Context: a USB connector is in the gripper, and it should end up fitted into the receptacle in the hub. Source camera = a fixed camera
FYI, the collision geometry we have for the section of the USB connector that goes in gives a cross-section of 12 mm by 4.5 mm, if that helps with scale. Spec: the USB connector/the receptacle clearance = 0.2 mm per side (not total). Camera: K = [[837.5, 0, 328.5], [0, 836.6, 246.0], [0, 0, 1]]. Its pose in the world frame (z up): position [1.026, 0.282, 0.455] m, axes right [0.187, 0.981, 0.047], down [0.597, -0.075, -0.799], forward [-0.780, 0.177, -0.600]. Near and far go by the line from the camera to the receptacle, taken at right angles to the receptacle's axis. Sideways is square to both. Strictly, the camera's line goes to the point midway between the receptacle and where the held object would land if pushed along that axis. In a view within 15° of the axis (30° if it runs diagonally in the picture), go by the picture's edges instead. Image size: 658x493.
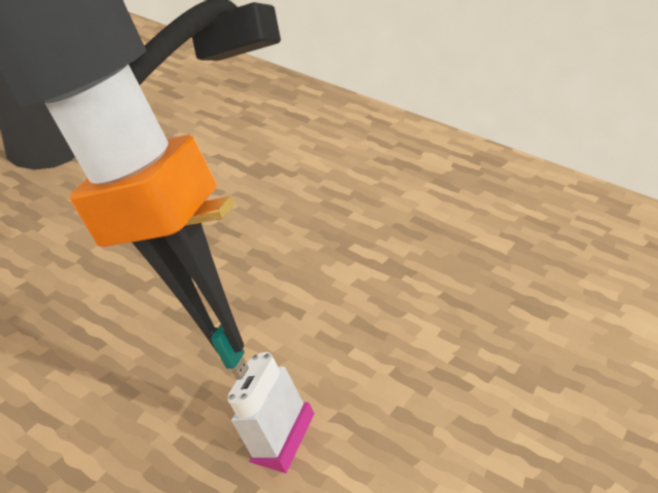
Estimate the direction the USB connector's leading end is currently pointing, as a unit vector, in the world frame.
[0.21, 0.37, -0.90]

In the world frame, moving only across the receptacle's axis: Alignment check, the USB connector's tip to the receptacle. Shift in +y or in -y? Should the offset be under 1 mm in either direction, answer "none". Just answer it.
none
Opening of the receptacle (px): (247, 382)
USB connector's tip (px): (243, 373)
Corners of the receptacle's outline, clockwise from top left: (248, 376), (254, 376), (247, 388), (241, 389)
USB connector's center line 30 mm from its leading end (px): (224, 339)
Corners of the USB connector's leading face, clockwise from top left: (243, 368), (249, 367), (242, 379), (236, 380)
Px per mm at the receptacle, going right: 1.5
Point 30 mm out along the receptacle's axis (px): (229, 348)
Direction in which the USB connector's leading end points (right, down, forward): [0.36, 0.82, 0.44]
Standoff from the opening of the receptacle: 7.7 mm
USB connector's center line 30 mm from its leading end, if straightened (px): (224, 339)
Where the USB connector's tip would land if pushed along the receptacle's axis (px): (247, 382)
